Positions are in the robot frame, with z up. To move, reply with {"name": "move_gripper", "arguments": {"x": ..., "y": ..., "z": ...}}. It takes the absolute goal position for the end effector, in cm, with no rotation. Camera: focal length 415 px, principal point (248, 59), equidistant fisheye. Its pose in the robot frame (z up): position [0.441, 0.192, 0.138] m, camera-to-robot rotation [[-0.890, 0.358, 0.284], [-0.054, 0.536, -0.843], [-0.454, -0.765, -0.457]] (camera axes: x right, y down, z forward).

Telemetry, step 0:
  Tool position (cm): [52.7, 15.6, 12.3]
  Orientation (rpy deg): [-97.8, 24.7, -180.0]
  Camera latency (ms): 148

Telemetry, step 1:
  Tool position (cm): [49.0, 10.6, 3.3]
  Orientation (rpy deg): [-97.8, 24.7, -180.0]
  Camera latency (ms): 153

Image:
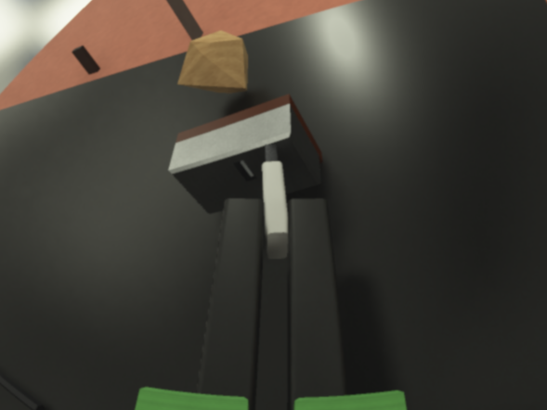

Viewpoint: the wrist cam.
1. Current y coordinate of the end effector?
10.6
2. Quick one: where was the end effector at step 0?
[52.7, 15.6, 12.3]
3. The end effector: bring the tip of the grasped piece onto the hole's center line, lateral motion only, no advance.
{"name": "move_gripper", "arguments": {"x": 50.4, "y": 10.6, "z": 2.8}}
